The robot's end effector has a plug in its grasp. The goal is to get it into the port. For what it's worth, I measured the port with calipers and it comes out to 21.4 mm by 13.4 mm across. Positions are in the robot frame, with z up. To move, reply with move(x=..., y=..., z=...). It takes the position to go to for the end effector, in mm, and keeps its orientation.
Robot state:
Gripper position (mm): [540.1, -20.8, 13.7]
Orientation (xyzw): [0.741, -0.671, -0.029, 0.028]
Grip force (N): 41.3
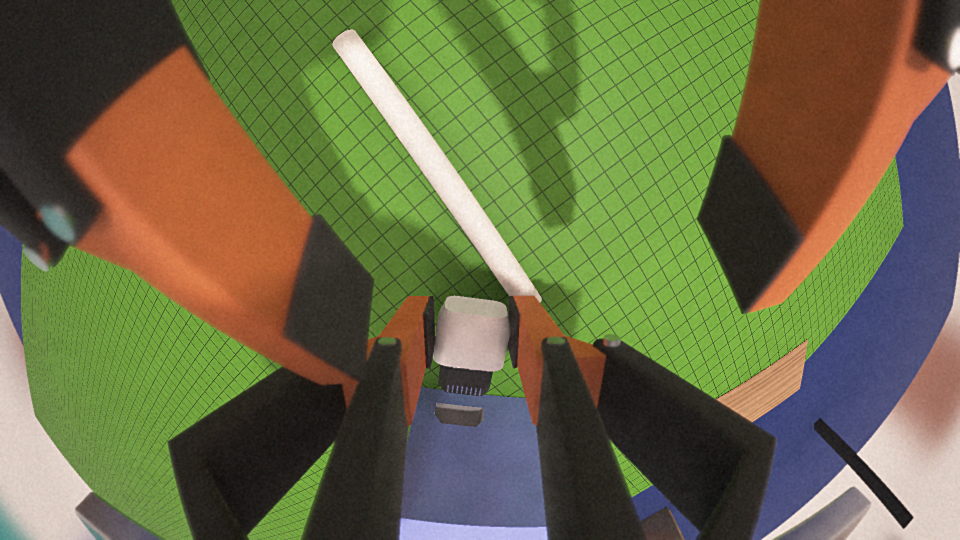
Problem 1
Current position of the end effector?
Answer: [540.1, -20.8, 13.7]
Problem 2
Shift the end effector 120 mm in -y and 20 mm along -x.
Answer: move(x=520.1, y=-140.8, z=13.7)
